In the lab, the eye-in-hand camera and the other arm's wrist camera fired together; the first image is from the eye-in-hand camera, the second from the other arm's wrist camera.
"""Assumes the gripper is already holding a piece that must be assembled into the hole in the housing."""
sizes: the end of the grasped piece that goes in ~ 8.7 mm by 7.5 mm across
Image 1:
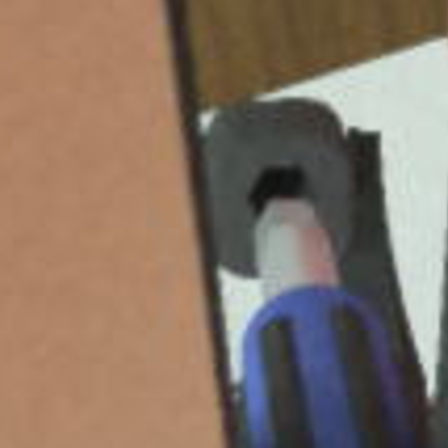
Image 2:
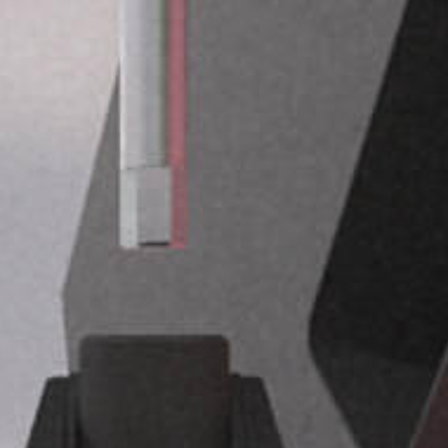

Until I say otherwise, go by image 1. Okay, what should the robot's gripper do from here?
It's lined up and straight, so push it straight in.

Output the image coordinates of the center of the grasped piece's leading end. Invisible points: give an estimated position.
(288, 229)

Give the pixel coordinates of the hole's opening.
(282, 197)

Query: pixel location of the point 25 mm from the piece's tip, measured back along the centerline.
(304, 307)

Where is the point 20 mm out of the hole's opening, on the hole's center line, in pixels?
(293, 254)

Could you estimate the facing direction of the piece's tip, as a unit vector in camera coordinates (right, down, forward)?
[-0.02, -0.52, 0.85]

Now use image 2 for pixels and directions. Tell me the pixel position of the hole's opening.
(154, 335)

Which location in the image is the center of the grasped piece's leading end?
(154, 249)

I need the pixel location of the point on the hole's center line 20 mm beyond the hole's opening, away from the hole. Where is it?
(154, 180)

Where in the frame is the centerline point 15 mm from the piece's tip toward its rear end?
(153, 132)

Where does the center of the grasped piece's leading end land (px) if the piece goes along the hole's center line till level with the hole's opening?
(154, 335)

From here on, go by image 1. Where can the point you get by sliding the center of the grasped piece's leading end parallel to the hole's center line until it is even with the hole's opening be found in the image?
(282, 198)

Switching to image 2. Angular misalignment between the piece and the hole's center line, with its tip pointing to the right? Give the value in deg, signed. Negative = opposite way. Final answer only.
0
